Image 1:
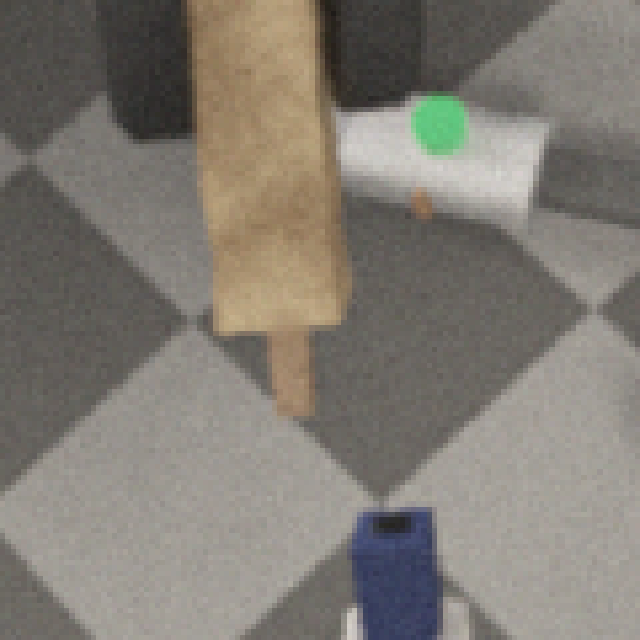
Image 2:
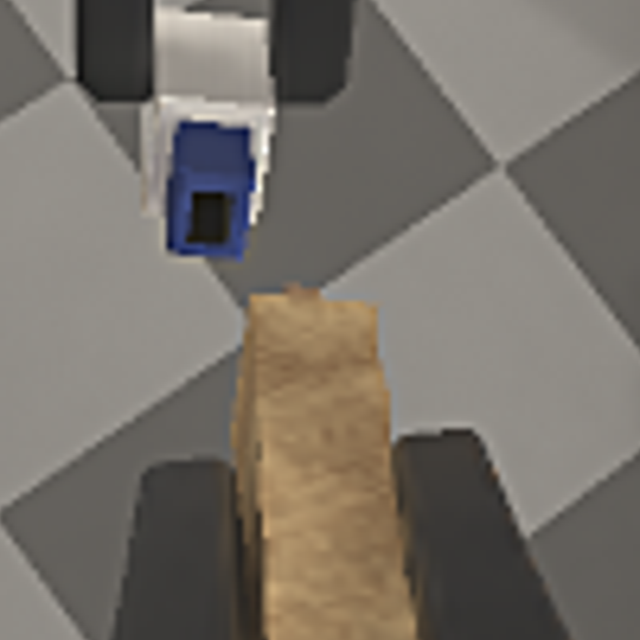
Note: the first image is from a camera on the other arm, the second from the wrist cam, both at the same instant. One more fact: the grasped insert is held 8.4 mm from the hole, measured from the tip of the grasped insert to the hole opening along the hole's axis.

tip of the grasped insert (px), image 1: (296, 410)
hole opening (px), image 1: (392, 524)
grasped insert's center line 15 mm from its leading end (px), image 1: (275, 197)
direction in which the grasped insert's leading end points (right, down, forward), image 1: [0.08, 0.92, 0.37]
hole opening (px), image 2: (210, 218)
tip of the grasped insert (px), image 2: (298, 308)
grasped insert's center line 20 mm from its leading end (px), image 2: (312, 496)
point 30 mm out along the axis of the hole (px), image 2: (226, 469)
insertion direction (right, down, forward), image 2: [-0.08, -0.56, 0.83]
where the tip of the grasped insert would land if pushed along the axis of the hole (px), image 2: (291, 245)
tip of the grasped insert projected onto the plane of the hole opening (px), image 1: (310, 522)
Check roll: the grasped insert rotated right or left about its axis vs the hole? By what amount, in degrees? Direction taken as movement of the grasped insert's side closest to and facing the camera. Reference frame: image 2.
Unclear from this view: somewhere between 26° left and 6° right. I'd look again from closer, or from another side.
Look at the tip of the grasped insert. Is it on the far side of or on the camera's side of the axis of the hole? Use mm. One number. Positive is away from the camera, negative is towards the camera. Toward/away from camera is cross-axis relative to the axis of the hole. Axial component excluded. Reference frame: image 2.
+2.7
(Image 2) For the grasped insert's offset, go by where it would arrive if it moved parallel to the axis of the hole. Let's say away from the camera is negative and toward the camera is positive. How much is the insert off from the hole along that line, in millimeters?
-2.7 mm
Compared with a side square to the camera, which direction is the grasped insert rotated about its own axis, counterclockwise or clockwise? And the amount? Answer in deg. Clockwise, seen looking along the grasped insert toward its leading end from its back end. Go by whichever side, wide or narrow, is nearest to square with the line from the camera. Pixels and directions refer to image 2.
Can't tell exactly from this view: probably between 18° clockwise and 14° counterclockwise. A closer look or another angle would help.
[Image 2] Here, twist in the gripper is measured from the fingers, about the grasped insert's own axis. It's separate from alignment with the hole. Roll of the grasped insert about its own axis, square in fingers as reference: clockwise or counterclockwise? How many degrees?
Hard to tell from this view: somewhere between 20° clockwise and 13° counterclockwise. A closer look or another angle would help.
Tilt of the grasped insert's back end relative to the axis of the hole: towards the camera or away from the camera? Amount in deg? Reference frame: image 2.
3° away
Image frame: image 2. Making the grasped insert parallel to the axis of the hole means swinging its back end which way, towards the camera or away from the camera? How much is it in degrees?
3° towards
